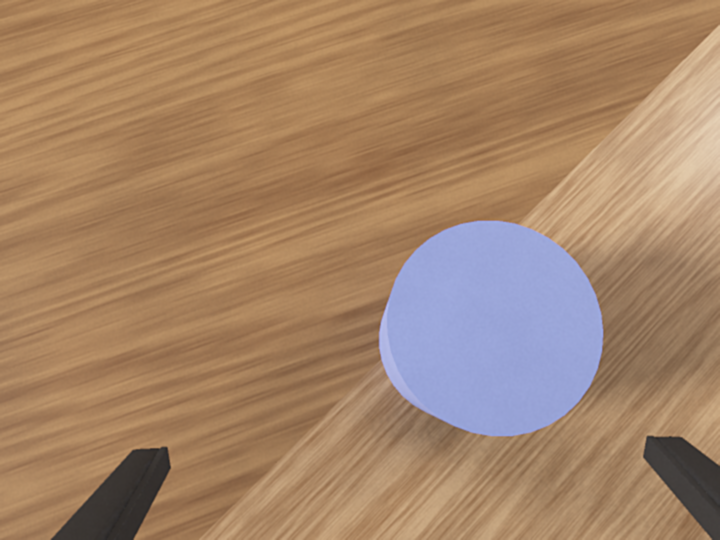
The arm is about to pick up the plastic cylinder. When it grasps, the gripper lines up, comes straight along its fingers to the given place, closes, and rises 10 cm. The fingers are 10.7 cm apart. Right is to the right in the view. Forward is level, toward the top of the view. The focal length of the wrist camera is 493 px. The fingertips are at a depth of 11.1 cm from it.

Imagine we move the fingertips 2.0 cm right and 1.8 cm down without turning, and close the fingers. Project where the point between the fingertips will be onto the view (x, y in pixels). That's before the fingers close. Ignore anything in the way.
(478, 442)

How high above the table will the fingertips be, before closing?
2.2 cm

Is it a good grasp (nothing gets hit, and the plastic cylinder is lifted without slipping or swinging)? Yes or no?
No

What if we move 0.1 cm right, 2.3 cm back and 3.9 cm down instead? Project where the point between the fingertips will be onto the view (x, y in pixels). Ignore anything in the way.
(398, 514)

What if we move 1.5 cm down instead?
(401, 442)

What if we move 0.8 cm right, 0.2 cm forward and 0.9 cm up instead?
(448, 446)

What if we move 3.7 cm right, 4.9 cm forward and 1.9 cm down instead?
(526, 261)
